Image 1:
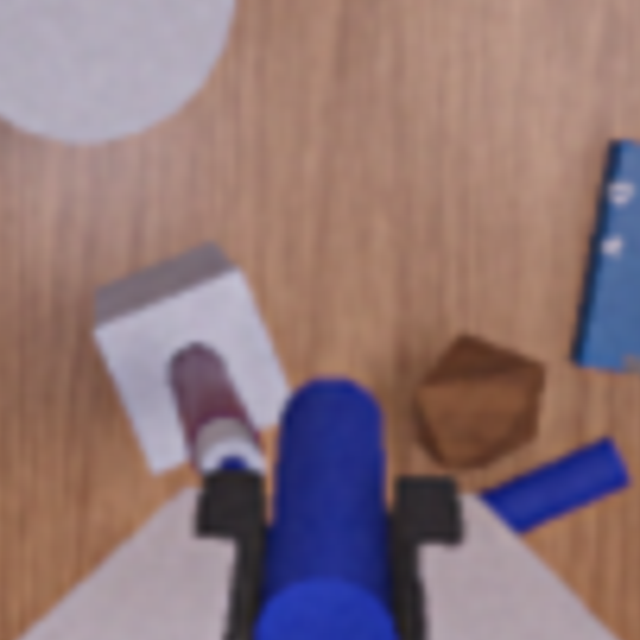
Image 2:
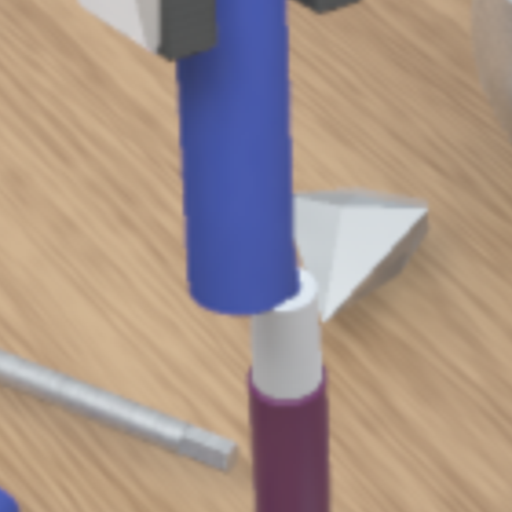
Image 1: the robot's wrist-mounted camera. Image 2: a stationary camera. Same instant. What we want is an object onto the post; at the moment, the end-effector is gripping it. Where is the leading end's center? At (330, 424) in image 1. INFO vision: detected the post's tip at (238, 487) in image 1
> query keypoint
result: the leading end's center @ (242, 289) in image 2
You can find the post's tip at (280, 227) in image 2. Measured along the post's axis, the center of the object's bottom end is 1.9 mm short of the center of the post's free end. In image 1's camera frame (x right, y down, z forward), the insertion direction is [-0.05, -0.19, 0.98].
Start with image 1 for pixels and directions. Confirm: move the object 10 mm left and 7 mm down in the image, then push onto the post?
Not yet. Tilt the object's back end 7° right and 10° up in the image, pivoting on its leading end. Then make that move, and push it straight on.
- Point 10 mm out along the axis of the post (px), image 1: (245, 505)
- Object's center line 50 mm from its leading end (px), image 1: (325, 624)
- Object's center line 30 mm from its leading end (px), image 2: (230, 32)
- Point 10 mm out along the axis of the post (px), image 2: (277, 158)
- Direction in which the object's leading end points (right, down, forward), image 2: [0.05, 0.90, 0.44]
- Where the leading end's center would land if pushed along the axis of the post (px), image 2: (242, 301)
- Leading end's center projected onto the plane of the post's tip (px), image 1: (328, 421)
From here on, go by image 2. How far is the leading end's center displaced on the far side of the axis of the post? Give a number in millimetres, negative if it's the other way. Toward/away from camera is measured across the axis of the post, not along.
-11
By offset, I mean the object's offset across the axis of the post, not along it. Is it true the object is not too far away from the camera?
Yes
